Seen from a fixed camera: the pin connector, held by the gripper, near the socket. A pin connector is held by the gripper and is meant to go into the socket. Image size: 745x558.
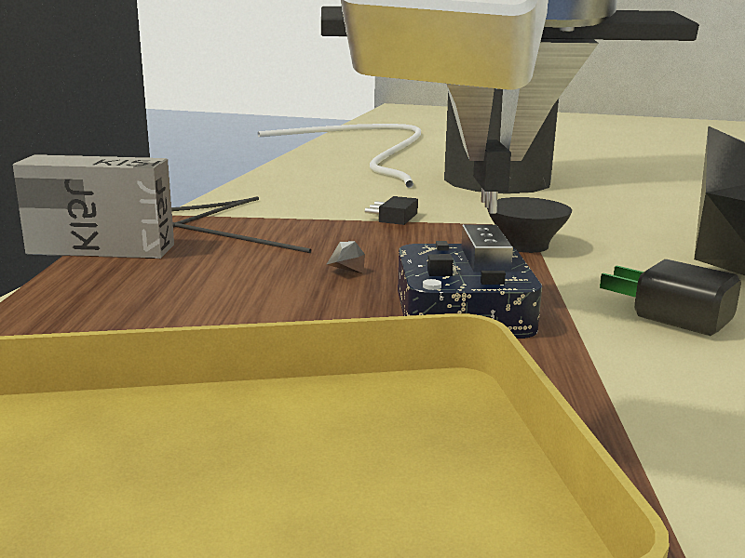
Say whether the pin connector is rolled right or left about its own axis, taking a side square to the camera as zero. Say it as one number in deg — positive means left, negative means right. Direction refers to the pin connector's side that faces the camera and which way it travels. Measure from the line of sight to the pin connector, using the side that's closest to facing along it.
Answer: -12

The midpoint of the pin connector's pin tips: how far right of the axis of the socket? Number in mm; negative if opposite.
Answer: 0.0

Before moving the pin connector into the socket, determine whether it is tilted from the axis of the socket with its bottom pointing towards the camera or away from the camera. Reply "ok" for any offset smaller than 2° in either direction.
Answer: ok

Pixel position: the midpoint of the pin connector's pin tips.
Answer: (488, 207)

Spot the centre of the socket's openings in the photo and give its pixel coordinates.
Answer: (486, 234)

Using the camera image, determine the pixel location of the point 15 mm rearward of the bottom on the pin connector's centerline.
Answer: (491, 169)

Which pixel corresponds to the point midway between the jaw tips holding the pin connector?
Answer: (491, 155)

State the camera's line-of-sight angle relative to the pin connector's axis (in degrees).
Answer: 75

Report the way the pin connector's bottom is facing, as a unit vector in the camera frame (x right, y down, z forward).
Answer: [-0.01, 0.94, 0.34]

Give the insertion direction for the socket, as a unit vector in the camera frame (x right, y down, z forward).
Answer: [-0.01, 0.94, 0.34]

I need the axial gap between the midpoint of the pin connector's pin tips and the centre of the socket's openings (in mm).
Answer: 11.4
